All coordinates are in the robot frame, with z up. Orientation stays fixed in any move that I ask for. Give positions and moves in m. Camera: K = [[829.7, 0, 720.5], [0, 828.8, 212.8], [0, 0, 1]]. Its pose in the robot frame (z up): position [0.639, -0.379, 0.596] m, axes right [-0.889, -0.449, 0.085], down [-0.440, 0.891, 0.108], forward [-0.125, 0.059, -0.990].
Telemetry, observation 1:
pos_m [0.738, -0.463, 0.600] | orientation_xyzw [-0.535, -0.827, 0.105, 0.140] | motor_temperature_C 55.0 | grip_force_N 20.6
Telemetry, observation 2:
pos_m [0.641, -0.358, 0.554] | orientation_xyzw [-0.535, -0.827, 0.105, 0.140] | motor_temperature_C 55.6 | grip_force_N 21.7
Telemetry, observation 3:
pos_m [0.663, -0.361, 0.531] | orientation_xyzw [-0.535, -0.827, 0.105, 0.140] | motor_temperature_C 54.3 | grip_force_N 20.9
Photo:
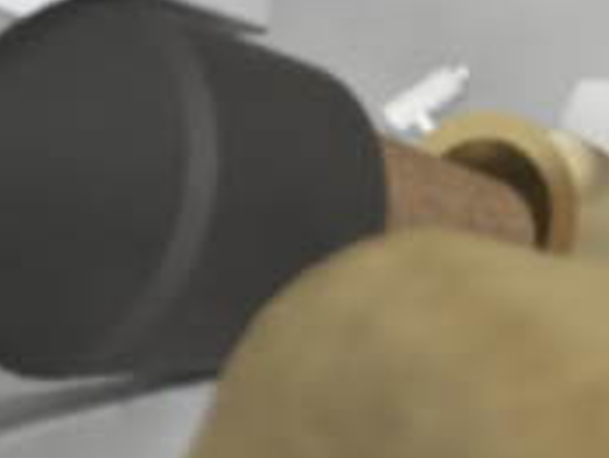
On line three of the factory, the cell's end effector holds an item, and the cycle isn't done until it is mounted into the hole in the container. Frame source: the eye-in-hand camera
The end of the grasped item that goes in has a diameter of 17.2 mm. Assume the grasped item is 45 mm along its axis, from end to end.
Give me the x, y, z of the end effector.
[0.663, -0.361, 0.531]

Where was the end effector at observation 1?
[0.738, -0.463, 0.600]

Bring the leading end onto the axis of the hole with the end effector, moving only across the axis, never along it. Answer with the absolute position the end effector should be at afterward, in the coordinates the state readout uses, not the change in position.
[0.664, -0.364, 0.530]
